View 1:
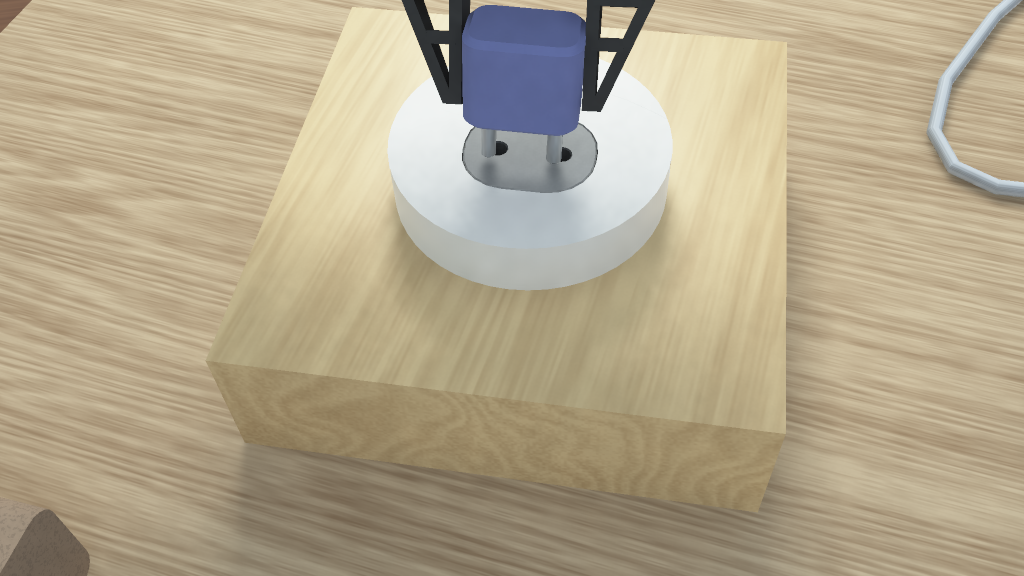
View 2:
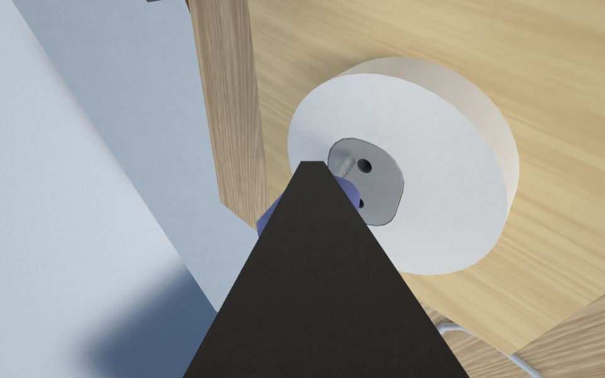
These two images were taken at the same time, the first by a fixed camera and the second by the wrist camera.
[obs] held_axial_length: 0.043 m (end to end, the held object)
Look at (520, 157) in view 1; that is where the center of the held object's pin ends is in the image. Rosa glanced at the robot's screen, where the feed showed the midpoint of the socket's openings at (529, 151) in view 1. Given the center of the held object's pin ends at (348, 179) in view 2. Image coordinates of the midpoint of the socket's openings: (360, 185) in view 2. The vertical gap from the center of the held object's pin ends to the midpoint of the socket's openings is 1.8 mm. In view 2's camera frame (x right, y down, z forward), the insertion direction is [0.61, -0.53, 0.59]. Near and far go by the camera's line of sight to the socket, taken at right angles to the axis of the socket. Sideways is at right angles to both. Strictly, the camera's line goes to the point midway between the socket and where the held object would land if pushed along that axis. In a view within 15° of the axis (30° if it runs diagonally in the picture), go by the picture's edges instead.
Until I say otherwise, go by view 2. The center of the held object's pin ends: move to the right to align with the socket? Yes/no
Yes
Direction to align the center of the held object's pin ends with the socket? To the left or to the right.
Right
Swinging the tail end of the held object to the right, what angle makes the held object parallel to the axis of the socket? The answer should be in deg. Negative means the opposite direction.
-7.8
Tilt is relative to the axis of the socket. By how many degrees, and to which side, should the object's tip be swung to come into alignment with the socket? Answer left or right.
7.8 degrees, right
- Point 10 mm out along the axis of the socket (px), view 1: (529, 126)
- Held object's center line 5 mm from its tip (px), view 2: (343, 187)
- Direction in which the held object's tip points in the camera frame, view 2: [0.50, -0.60, 0.62]
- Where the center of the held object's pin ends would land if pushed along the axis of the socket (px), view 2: (351, 176)
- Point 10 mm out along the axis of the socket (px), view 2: (346, 199)
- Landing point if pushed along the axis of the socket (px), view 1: (521, 161)
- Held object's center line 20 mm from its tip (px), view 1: (522, 99)
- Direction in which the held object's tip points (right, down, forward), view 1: [-0.02, 0.71, 0.70]
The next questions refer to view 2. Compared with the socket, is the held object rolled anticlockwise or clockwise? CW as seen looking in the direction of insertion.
Anticlockwise
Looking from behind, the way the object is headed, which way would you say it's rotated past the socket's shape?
Counterclockwise.
